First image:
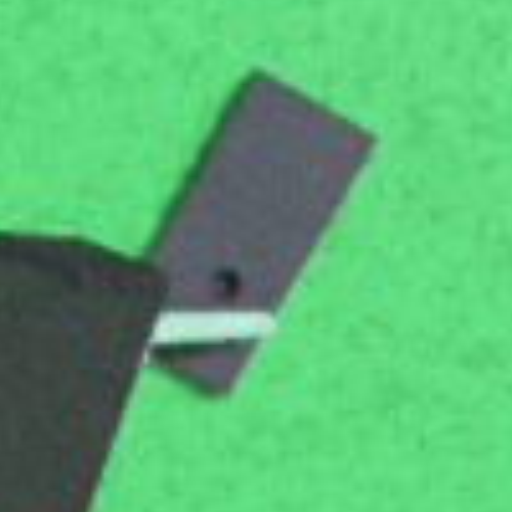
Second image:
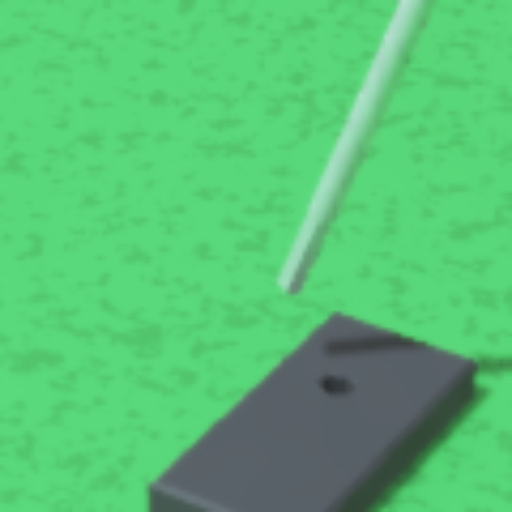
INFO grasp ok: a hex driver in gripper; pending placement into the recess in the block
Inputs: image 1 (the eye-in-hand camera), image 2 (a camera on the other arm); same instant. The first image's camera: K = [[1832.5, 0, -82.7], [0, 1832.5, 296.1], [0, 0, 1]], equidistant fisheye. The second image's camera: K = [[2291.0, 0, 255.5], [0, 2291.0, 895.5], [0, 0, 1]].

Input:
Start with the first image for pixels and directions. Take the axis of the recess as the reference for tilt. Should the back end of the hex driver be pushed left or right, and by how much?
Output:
Right, 17°
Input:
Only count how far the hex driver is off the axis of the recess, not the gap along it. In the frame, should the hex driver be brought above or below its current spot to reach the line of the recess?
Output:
Above
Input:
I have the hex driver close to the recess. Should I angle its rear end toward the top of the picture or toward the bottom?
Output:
Bottom
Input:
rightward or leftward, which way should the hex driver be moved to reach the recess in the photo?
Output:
leftward
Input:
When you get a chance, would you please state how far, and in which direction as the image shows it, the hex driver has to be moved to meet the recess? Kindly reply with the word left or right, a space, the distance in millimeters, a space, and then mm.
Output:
left 6 mm
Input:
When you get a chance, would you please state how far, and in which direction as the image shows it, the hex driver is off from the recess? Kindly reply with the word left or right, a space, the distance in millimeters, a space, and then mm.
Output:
right 6 mm
